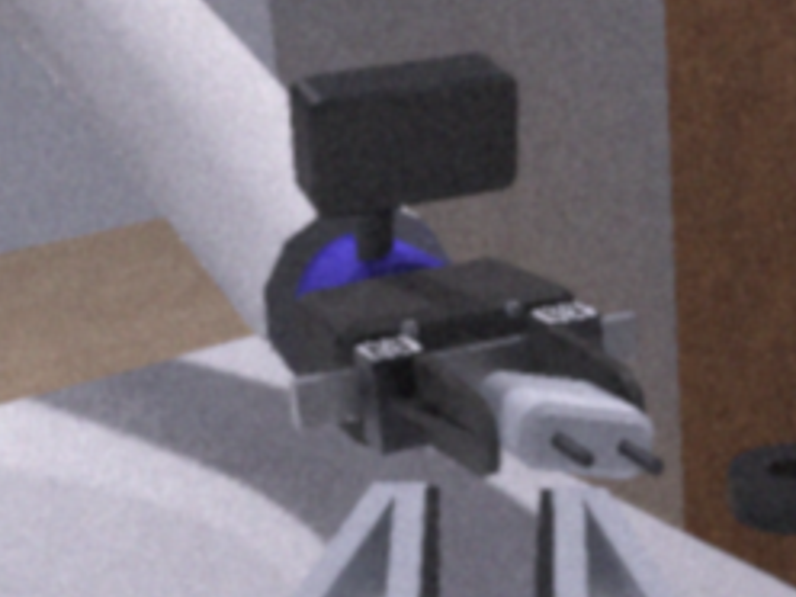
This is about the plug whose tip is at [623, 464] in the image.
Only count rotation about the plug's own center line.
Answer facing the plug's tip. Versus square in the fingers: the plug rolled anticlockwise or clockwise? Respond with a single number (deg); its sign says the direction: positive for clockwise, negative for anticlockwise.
18
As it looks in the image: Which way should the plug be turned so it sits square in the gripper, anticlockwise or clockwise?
anticlockwise
